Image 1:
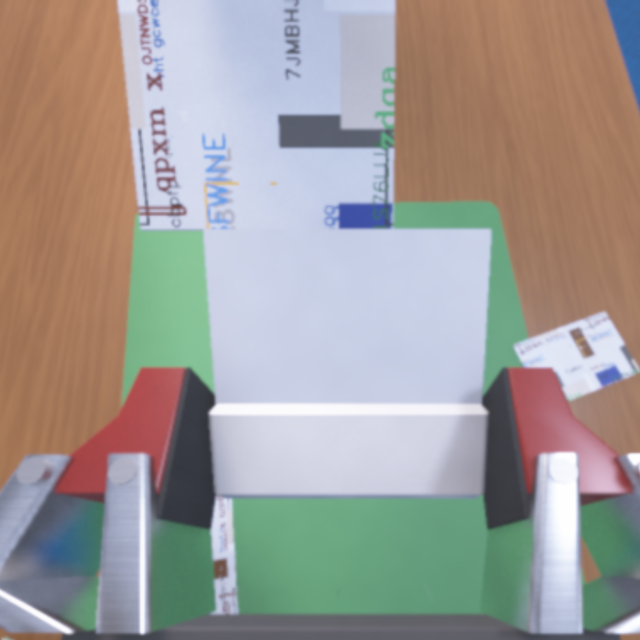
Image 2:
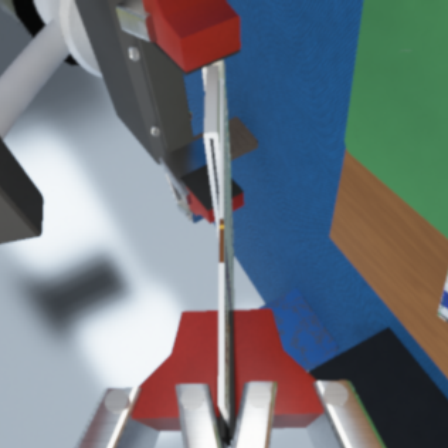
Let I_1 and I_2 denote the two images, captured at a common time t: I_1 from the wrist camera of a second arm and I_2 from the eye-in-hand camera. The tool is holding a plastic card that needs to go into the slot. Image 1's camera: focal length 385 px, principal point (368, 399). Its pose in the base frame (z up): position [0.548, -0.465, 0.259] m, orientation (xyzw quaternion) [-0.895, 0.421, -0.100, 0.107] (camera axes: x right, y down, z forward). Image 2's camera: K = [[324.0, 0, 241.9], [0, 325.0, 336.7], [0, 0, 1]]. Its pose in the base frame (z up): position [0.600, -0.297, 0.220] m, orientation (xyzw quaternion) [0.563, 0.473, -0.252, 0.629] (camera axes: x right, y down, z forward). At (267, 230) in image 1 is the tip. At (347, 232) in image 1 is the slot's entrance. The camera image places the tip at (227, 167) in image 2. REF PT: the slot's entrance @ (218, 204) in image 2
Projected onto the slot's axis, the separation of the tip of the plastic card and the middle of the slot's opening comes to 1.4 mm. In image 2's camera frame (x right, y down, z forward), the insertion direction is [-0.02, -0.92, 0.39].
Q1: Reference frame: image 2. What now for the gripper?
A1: Shift the plastic card 3.3 mm left and 17.8 mm away from the camera. Then slide it straight in.
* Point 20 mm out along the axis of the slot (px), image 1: (346, 123)
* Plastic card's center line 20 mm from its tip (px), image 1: (262, 127)
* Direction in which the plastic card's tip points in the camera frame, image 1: [0.00, 0.98, 0.18]
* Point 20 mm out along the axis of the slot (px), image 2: (218, 245)
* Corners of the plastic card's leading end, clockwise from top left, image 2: (220, 83), (223, 83), (232, 221), (230, 221)
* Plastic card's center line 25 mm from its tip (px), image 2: (228, 225)
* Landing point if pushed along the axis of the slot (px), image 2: (227, 164)
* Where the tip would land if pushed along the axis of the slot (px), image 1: (267, 237)
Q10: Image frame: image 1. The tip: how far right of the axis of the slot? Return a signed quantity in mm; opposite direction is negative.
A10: -16.6
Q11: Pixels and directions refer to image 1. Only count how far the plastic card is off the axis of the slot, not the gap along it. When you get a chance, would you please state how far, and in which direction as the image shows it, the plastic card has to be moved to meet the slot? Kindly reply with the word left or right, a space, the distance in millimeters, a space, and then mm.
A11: right 16.6 mm
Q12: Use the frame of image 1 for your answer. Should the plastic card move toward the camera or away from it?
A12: toward
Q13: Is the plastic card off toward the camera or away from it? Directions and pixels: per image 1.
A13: away
